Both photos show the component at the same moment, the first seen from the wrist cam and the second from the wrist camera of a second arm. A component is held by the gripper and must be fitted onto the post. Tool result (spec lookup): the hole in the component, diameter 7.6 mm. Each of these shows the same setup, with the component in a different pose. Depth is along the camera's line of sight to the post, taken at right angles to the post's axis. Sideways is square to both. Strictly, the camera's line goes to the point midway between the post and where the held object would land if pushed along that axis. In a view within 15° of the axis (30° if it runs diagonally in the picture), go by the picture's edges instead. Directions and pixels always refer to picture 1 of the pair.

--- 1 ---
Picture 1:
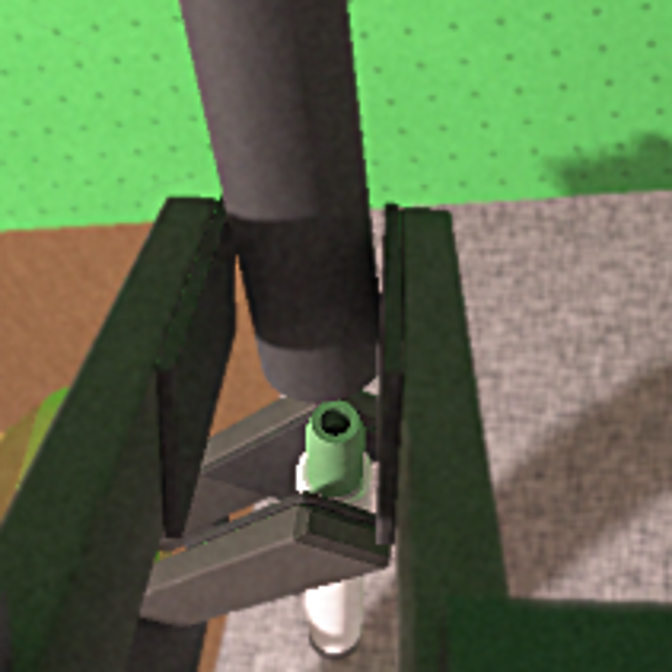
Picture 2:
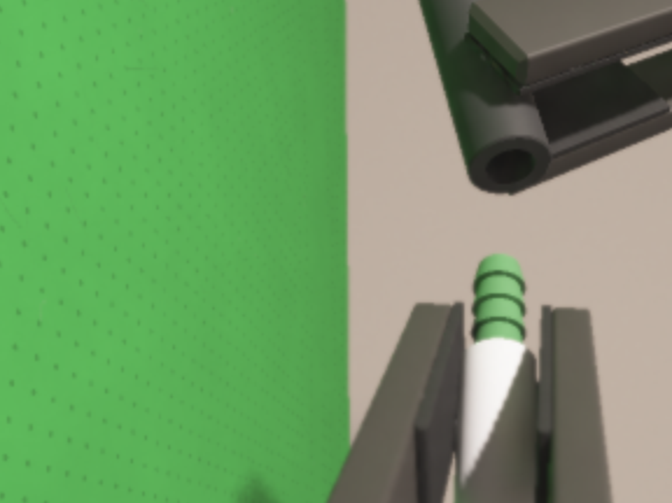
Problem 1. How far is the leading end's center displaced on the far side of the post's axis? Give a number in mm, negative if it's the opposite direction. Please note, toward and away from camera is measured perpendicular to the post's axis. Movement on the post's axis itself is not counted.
-1
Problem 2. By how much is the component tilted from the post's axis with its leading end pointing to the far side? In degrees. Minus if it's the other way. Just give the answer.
-15
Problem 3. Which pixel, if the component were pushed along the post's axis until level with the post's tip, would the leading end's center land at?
(325, 432)
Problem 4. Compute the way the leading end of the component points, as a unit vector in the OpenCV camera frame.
[0.04, 0.68, 0.73]

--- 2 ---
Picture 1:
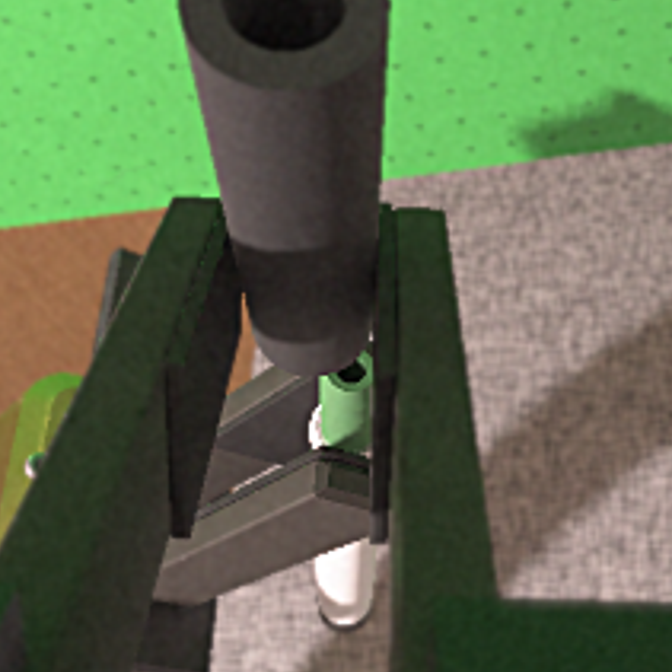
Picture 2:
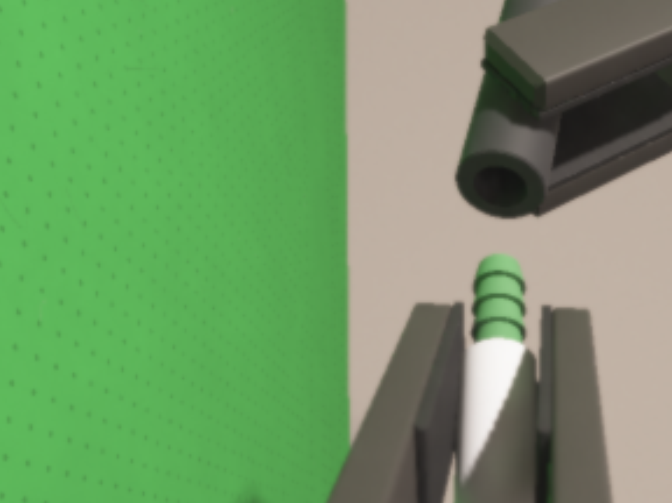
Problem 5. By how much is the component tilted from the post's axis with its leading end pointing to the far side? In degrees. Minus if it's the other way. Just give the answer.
9
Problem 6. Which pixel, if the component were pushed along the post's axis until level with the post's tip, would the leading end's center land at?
(314, 368)
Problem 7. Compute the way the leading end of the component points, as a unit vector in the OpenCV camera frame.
[-0.08, 0.33, 0.94]

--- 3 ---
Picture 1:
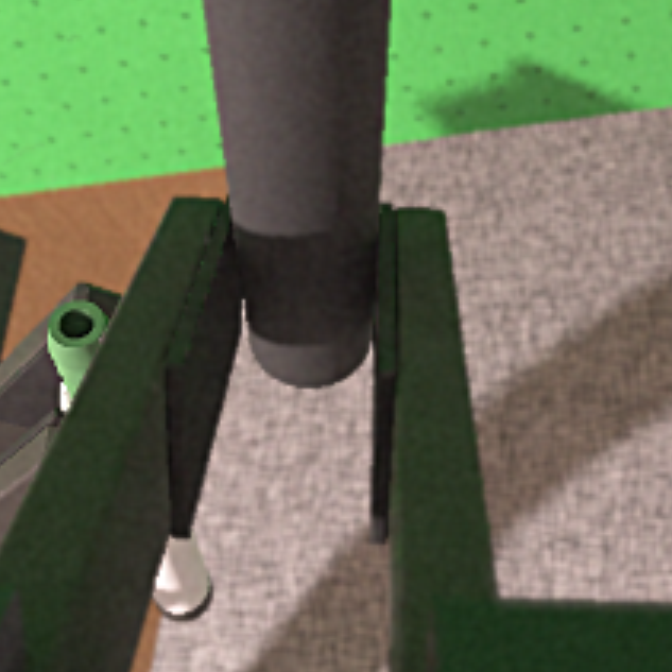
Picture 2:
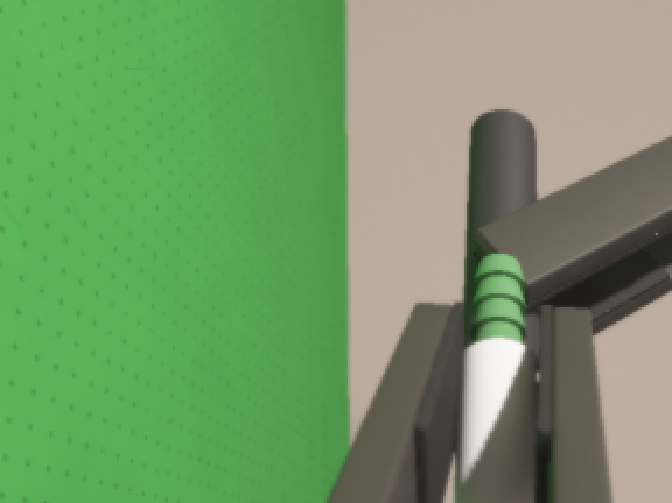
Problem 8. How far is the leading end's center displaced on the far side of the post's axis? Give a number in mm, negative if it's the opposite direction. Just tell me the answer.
-7
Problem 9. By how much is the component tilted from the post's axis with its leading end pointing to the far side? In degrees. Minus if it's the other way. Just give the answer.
0
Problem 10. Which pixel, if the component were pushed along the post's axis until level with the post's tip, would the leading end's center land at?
(310, 335)
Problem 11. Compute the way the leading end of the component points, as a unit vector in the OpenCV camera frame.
[-0.08, 0.48, 0.88]

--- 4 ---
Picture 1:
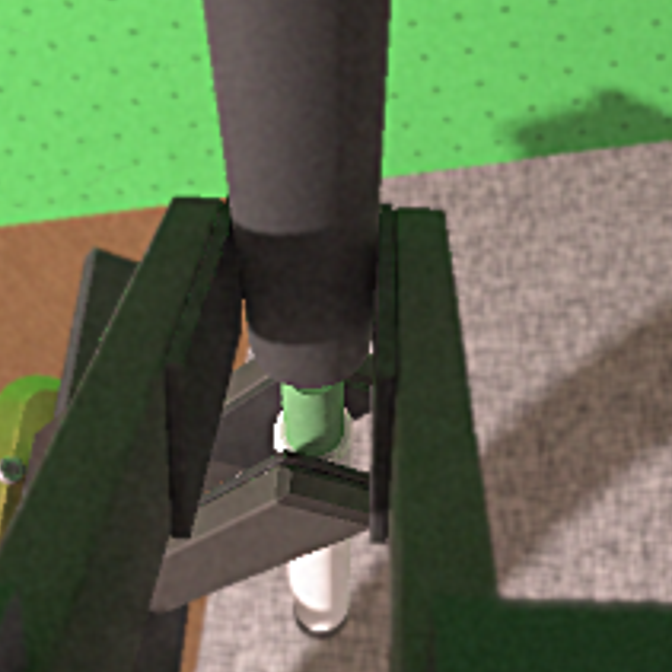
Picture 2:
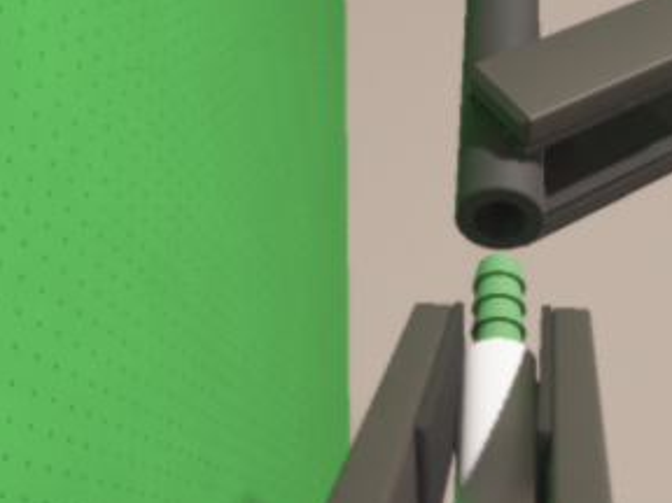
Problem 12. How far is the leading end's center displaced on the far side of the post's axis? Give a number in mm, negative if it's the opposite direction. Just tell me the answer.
0
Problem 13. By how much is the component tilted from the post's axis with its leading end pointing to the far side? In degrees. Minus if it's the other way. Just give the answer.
0
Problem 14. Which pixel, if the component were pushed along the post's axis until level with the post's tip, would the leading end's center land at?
(312, 373)
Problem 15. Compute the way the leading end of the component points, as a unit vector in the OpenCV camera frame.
[-0.08, 0.48, 0.88]

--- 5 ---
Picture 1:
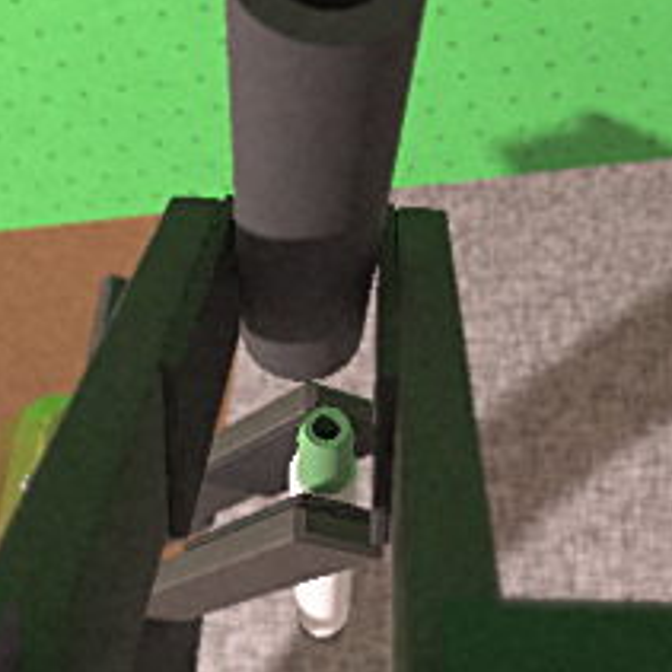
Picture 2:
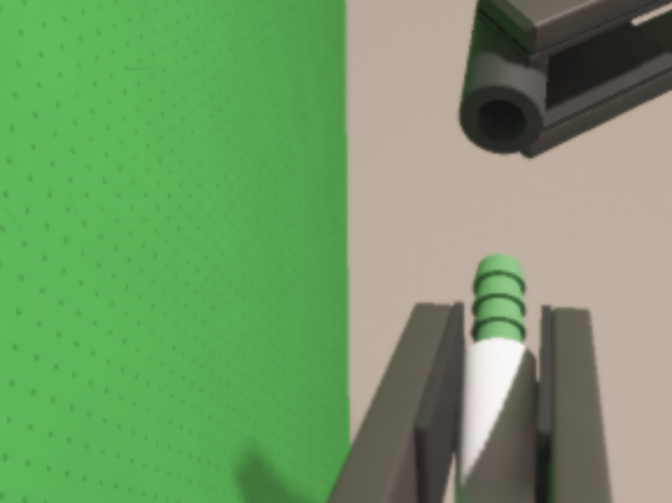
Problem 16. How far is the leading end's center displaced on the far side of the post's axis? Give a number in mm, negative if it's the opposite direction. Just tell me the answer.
0
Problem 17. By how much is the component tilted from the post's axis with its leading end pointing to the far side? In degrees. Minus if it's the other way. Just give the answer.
4
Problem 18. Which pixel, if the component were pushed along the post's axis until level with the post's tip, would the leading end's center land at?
(304, 426)
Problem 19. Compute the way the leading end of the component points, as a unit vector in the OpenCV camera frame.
[-0.14, 0.39, 0.91]

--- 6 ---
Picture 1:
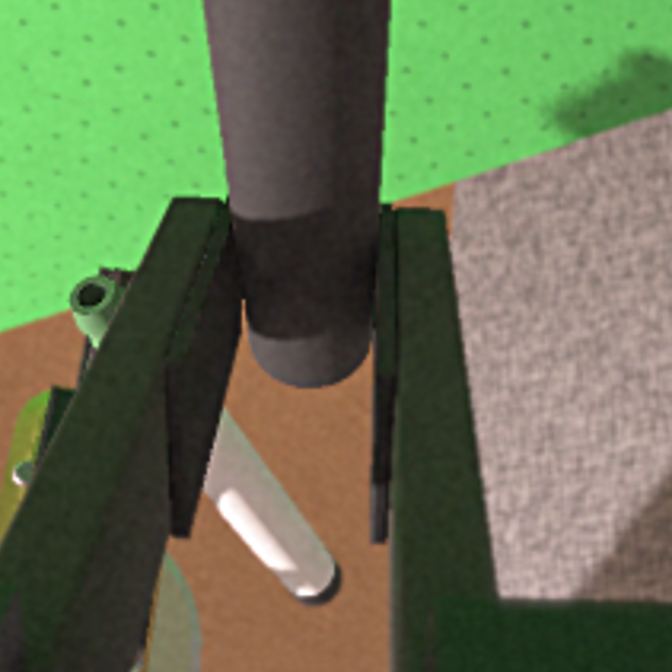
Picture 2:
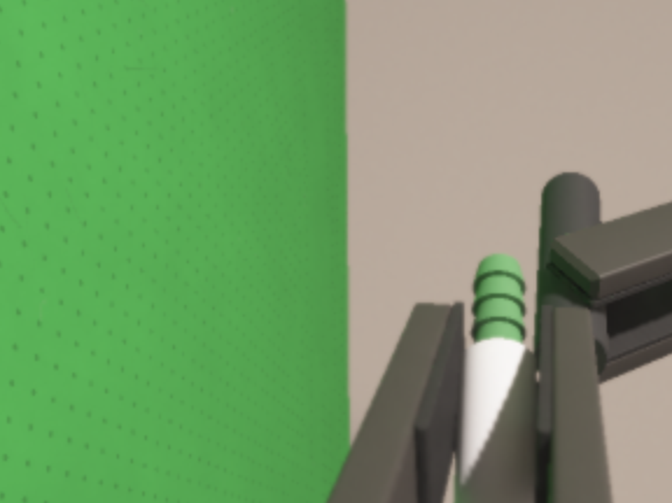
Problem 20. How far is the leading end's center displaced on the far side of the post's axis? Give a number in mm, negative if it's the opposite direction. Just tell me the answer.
-26
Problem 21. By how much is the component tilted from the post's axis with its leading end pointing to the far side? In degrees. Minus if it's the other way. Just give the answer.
11
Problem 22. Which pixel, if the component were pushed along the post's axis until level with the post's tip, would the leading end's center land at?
(324, 360)
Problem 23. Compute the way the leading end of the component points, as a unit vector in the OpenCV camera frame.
[-0.08, 0.48, 0.88]
